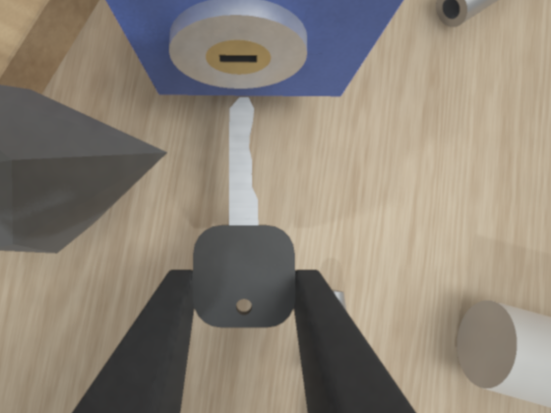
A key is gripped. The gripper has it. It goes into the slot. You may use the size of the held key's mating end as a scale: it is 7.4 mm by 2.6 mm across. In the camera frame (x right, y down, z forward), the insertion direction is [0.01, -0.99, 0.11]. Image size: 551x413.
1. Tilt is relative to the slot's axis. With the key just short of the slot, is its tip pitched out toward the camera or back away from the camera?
Out toward the camera
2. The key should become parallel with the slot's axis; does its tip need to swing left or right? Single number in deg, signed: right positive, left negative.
1
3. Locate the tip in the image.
(244, 99)
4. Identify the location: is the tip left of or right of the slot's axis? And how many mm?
1.4 mm right
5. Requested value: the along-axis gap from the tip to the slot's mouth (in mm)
0.3
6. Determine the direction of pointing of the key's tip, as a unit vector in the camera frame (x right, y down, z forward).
[0.00, -1.00, 0.03]
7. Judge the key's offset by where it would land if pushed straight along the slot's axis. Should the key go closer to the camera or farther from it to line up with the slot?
Closer
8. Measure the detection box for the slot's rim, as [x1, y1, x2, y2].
[218, 54, 257, 62]
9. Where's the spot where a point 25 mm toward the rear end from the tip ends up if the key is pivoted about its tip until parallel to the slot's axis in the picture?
(242, 194)
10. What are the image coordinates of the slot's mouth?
(238, 58)
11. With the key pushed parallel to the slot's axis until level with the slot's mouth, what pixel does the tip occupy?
(244, 98)
